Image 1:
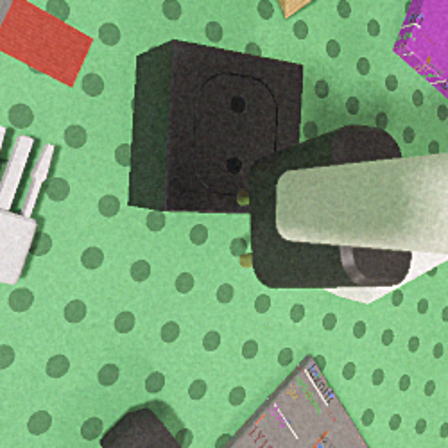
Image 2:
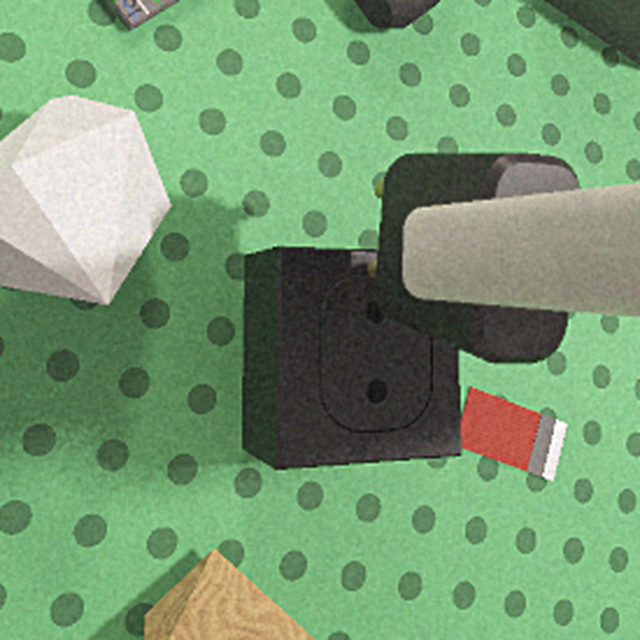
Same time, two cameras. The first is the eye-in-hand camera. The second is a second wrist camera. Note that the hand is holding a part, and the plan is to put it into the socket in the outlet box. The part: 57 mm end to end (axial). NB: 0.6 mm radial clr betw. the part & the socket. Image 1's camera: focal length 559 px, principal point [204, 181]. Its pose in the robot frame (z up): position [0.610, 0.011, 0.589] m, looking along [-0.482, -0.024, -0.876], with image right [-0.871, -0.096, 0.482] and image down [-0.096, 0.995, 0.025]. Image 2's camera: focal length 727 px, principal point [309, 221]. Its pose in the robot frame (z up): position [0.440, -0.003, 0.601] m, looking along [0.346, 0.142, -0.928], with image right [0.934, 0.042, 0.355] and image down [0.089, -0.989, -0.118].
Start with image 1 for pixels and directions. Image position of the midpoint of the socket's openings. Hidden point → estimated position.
[236, 134]
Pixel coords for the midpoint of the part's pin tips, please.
[242, 229]
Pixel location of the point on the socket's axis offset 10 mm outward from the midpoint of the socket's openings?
[254, 133]
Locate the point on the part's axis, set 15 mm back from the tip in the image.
[270, 223]
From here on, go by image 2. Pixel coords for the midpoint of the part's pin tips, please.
[377, 229]
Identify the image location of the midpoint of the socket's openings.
[377, 351]
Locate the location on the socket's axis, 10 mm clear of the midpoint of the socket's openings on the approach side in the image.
[396, 353]
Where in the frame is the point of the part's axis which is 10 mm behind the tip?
[398, 233]
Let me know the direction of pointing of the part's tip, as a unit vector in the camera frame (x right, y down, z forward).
[-0.37, -0.08, 0.93]
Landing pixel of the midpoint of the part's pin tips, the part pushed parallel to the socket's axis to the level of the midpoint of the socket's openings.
[370, 231]
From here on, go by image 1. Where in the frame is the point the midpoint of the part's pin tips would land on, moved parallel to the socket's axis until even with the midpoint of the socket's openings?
[235, 228]
